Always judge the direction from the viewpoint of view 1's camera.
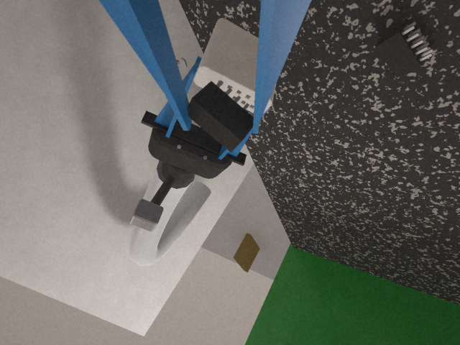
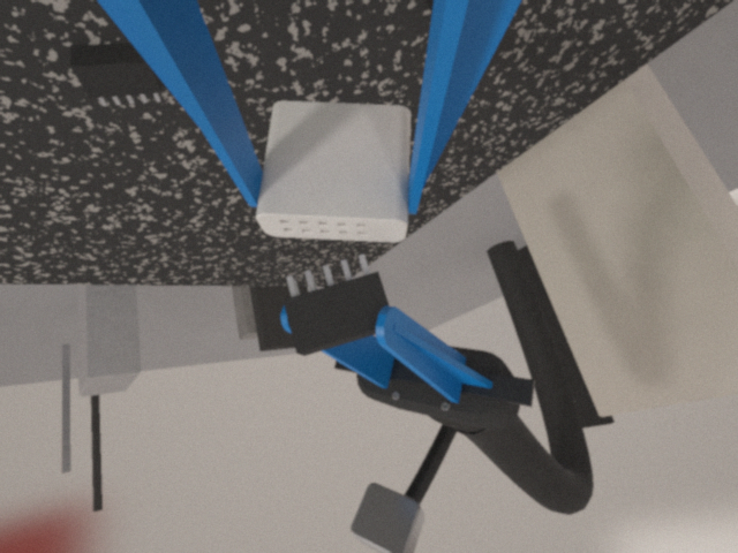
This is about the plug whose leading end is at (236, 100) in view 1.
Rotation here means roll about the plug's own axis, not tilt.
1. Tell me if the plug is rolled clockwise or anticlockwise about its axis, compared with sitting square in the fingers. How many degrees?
29° clockwise
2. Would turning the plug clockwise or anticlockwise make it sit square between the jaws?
Anticlockwise
